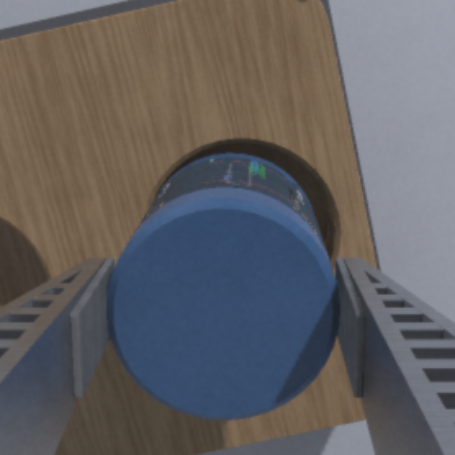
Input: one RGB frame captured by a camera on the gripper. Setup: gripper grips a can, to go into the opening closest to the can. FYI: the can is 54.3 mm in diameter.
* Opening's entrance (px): x=241, y=236
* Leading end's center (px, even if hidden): x=231, y=235
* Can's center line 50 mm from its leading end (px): x=226, y=288
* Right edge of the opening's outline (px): x=335, y=239
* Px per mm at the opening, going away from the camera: 3.0
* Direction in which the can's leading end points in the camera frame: [0.00, -0.18, 0.98]
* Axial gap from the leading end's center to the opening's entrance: 2 mm
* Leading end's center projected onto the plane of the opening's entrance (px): x=231, y=233
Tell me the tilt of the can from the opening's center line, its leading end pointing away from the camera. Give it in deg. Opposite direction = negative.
2
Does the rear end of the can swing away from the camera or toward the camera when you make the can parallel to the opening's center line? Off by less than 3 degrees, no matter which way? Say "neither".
neither
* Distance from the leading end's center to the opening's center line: 3 mm
